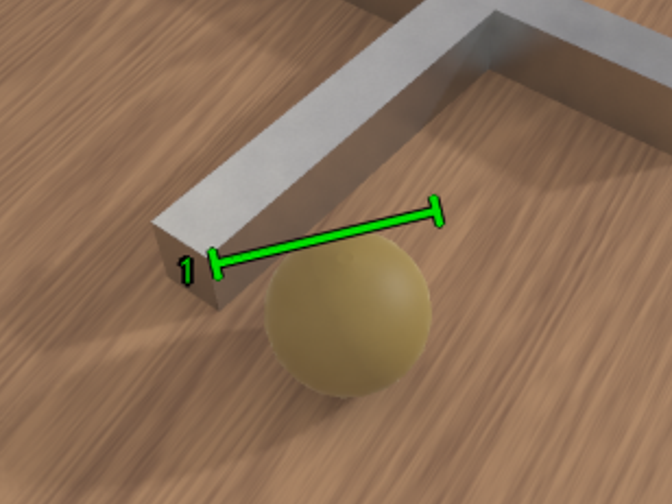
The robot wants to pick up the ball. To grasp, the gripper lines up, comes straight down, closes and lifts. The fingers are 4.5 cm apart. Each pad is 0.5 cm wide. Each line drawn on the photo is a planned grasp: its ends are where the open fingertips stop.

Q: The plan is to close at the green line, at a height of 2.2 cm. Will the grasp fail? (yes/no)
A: yes
